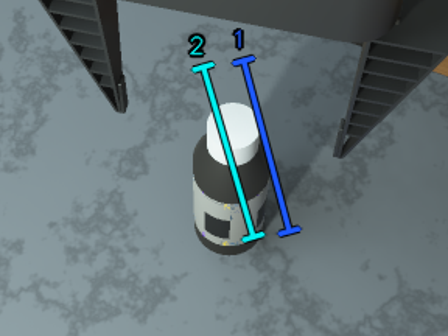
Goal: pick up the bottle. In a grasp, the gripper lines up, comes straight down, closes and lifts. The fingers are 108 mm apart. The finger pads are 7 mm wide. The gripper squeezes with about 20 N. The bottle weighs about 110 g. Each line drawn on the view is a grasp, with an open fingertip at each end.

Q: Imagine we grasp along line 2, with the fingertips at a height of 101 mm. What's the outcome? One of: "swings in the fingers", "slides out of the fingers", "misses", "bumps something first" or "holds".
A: holds
